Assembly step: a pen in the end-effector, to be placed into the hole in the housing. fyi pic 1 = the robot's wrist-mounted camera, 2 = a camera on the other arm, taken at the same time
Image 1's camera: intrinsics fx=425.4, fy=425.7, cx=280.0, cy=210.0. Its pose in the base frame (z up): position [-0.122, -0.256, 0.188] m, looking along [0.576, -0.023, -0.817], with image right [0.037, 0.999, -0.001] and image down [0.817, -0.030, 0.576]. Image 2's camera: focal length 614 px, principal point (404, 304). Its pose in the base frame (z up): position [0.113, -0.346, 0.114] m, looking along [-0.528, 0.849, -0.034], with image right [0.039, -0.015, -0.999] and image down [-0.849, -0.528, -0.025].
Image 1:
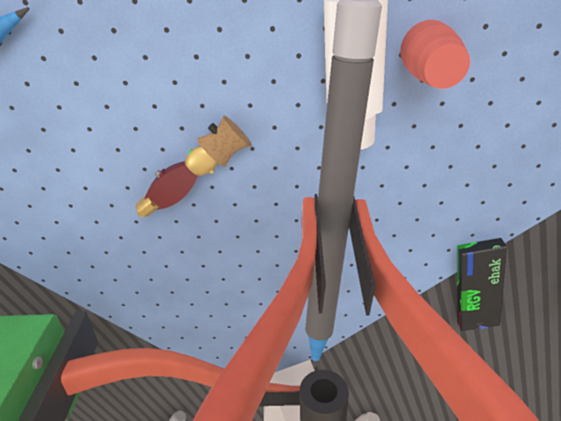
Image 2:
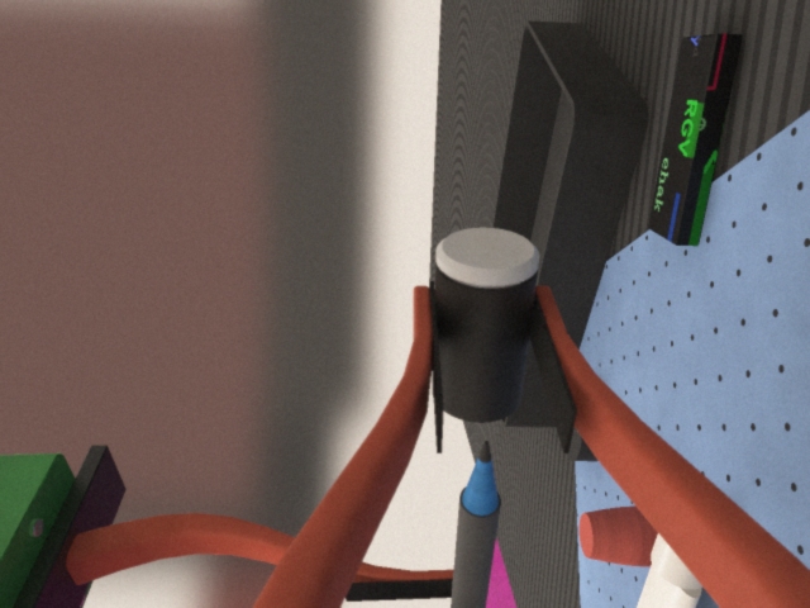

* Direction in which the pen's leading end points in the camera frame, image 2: [0.00, -0.81, -0.59]
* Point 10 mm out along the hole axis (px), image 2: (473, 426)

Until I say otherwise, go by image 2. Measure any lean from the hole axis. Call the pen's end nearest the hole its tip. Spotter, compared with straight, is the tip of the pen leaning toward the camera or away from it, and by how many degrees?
Toward the camera, 4°

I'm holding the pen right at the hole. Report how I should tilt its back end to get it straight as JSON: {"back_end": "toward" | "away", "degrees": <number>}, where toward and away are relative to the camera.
{"back_end": "toward", "degrees": 4}
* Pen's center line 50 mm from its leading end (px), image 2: (472, 569)
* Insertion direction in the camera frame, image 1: [0.04, 0.84, 0.54]
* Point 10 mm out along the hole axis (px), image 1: (324, 374)
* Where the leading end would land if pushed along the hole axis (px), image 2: (490, 402)
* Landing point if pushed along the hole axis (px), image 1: (314, 384)

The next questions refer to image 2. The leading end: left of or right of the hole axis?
Right

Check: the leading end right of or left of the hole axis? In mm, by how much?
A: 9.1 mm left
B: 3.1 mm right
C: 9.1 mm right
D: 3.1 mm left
B

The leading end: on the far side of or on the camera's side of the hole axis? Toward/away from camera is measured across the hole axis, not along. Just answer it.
Camera's side

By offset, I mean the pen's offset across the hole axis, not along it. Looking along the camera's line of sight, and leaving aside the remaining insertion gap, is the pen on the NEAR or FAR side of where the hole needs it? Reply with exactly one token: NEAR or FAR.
NEAR
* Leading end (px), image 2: (486, 442)
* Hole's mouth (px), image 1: (324, 390)

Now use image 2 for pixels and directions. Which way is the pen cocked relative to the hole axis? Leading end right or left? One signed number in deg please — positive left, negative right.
-1
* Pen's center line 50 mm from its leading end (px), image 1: (327, 263)
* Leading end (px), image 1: (314, 366)
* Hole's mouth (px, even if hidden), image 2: (476, 392)

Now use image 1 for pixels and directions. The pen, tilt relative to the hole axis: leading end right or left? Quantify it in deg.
Left, 4°
